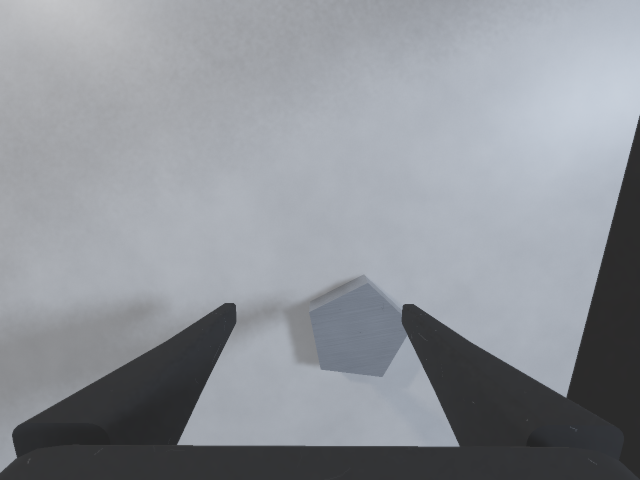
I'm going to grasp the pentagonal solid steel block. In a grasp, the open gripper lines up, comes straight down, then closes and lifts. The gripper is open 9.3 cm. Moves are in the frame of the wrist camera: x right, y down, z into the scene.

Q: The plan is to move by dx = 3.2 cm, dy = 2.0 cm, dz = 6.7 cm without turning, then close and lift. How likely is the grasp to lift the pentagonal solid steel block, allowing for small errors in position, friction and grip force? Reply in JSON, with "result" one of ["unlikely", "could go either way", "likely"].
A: {"result": "likely"}

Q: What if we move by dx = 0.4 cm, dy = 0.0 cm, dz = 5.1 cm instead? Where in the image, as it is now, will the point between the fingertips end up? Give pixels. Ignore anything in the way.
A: (324, 295)

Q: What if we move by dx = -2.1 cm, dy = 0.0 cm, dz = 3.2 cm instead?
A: (287, 300)

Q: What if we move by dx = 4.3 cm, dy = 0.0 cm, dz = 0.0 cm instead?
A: (395, 313)

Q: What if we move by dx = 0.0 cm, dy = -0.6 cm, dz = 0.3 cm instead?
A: (319, 301)

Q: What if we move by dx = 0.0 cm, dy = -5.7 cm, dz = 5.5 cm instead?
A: (319, 218)

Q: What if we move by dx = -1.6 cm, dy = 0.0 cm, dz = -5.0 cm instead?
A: (277, 346)

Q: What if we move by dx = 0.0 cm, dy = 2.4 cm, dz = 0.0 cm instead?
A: (319, 355)
